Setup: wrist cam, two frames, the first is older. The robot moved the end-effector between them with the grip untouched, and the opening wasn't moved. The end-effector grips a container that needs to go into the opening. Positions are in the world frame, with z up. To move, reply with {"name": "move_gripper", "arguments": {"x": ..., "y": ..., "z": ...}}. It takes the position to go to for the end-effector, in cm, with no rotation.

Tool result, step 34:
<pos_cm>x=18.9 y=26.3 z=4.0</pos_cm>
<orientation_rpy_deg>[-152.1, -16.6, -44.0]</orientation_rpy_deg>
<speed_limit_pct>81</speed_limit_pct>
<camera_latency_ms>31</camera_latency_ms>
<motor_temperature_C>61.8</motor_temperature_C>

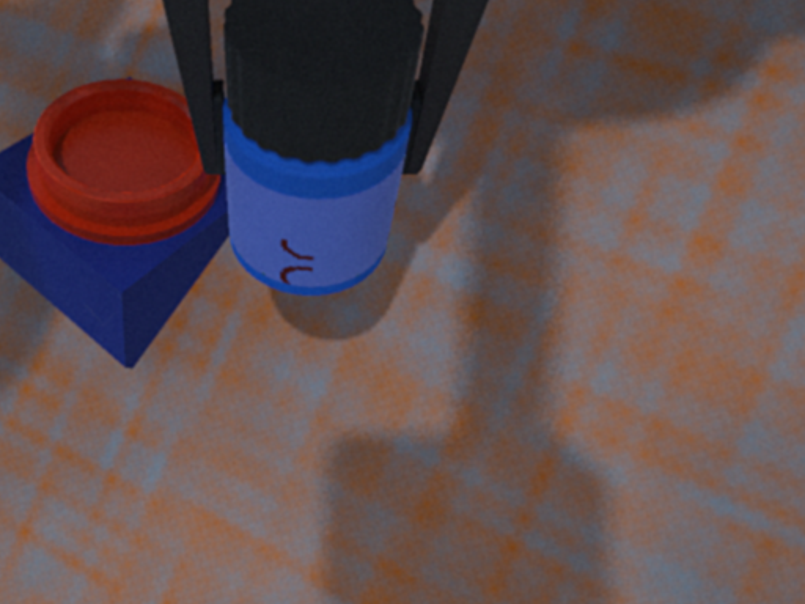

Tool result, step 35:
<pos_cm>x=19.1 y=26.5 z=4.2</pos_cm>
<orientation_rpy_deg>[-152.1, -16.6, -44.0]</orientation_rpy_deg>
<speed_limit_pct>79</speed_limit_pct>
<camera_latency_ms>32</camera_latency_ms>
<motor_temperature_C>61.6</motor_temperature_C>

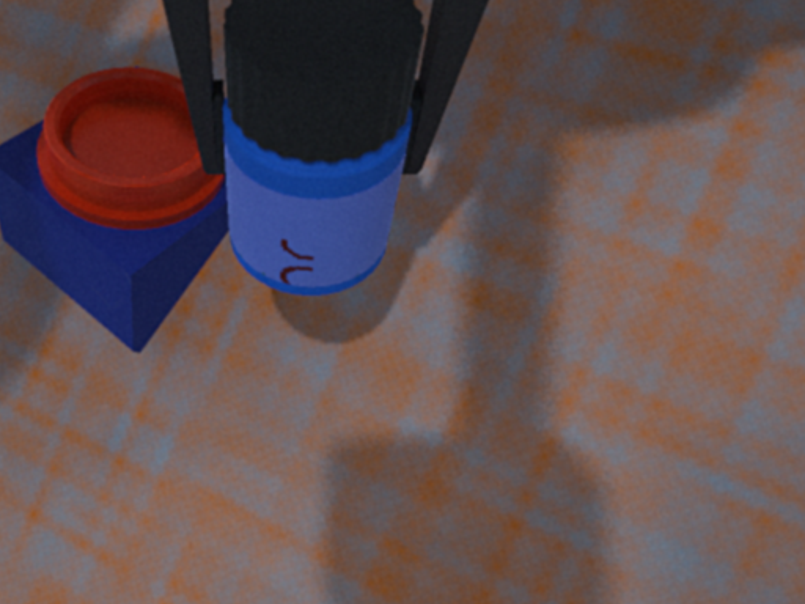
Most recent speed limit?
79%
